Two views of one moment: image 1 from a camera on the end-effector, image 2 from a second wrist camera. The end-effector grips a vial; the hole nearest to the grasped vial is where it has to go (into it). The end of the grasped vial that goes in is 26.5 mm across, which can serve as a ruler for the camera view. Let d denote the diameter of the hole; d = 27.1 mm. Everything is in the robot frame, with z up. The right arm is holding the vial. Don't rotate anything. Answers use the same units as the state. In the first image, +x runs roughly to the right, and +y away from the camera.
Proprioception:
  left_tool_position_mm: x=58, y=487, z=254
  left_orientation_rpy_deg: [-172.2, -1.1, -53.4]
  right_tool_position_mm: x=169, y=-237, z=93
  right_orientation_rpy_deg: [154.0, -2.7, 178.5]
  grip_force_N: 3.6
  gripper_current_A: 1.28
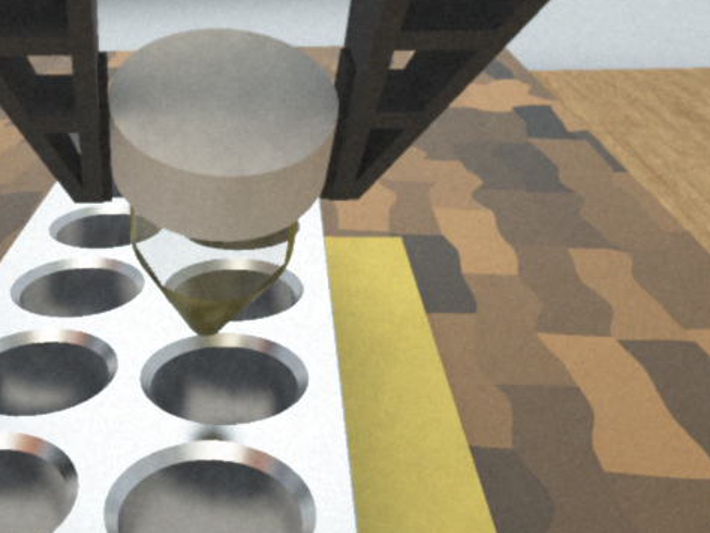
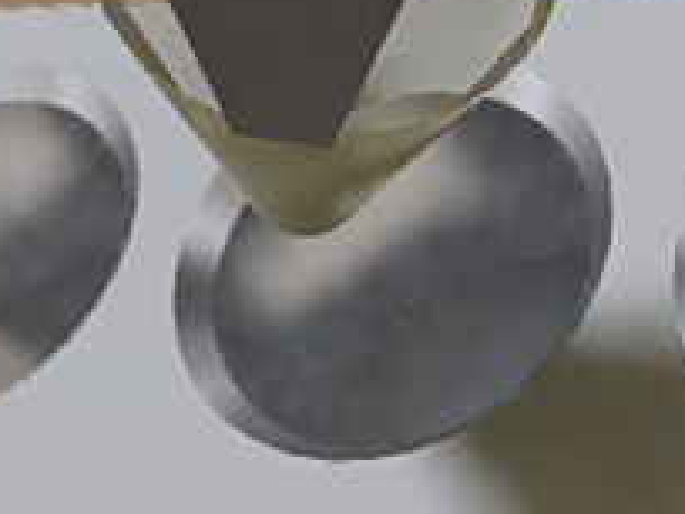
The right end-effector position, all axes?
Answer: x=169, y=-237, z=93
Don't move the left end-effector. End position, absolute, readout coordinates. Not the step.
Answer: x=58, y=487, z=254
